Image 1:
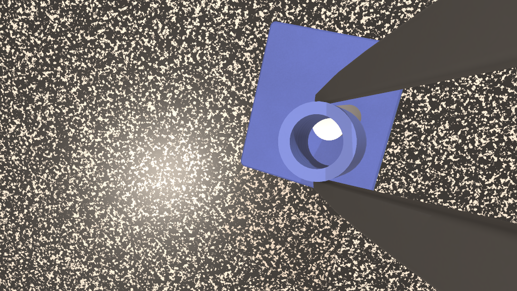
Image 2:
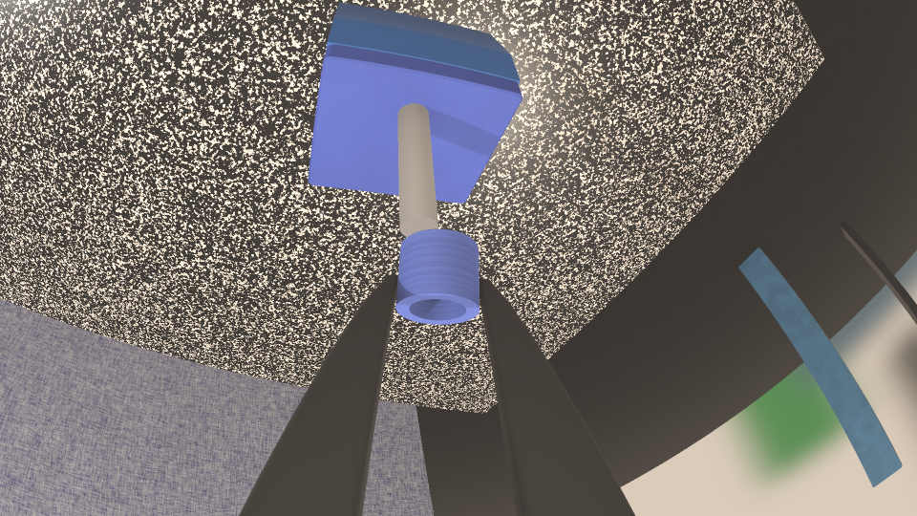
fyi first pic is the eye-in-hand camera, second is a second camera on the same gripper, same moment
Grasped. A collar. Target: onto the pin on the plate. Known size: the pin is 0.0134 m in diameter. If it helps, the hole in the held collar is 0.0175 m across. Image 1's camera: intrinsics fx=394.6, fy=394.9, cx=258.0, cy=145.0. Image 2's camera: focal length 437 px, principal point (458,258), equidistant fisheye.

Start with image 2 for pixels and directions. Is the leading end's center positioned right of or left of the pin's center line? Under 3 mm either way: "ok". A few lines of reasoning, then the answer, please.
Leading end at (439,249), pin at (419,228)
Gap along the axis ≈ 10.9 mm
Pushed straight on, it lands at (437,222)
Its miss has a component of 18.4 px right
Scale that way ≈ 2.92 px/mm
Offset = 18.4 / 2.92 = 6.3 mm
Final answer: Right

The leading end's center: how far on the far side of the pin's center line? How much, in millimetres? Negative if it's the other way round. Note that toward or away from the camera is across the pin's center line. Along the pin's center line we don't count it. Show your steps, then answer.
Leading end at (439,249), pin at (419,228)
Gap along the axis ≈ 10.9 mm
Pushed straight on, it lands at (437,222)
Its miss has a component of 4.0 px towards the camera
Scale that way ≈ 1.71 px/mm
Offset = 4.0 / 1.71 = 2.3 mm
Final answer: -2.3

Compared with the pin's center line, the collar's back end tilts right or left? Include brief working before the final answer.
Leading end at (439,249)
20 mm back along its center line: (437,306)
If it were straight, that would be at (444,304)
The difference has a component of 6.9 px left
At about 3.28 px/mm, that's 6.9 / 3.28 = 2.1 mm
Its back end leans asin(2.1 / 20) = 6° that way, so its leading end points right
Final answer: Left

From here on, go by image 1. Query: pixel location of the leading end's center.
(331,141)

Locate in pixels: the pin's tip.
(328,123)

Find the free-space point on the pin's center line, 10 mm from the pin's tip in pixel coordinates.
(323,125)

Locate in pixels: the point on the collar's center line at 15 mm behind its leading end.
(320,141)

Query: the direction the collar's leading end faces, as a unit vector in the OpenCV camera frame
[0.39, 0.00, 0.92]

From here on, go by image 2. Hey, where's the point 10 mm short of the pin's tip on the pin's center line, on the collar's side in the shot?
(420,252)

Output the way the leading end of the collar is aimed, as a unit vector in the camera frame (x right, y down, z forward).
[0.01, -0.88, 0.48]

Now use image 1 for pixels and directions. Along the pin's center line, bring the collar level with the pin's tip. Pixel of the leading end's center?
(335,139)
